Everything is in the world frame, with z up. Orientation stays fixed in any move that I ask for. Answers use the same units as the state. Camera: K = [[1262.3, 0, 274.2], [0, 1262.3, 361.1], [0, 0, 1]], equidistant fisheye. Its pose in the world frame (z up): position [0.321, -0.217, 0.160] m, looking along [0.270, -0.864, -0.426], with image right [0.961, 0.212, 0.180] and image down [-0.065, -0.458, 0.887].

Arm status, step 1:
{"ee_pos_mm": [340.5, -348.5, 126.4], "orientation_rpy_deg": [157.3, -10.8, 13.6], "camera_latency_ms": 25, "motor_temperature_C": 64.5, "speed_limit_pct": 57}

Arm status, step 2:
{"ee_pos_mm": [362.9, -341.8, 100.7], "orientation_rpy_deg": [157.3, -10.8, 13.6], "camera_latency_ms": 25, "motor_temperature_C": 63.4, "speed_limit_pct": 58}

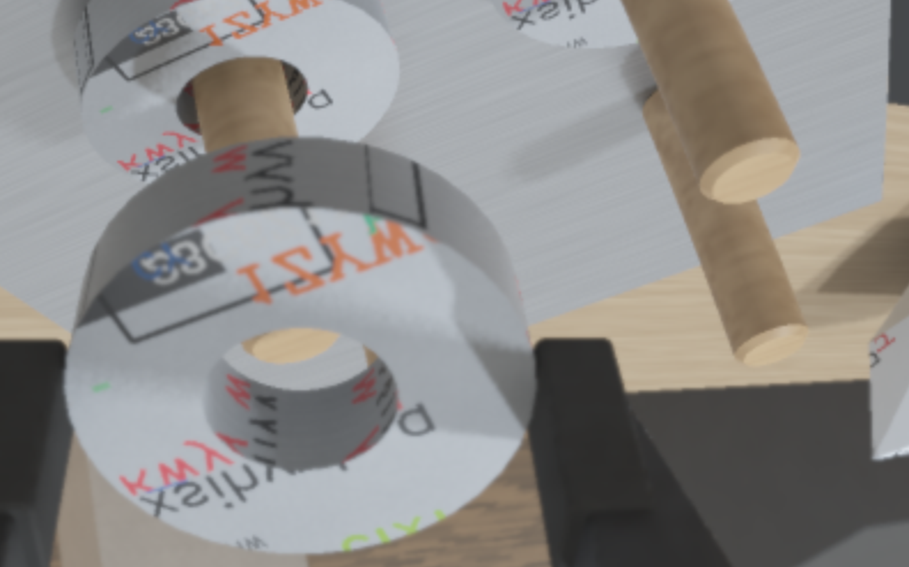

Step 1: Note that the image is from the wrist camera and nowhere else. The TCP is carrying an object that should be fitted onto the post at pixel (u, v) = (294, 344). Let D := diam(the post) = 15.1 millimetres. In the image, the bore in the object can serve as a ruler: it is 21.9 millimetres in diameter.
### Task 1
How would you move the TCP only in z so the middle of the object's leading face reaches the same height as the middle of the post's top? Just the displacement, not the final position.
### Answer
[0.0, 0.0, -12.0]

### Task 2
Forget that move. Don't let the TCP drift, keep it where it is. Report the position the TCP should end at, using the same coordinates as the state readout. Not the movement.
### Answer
[362.9, -341.8, 100.7]
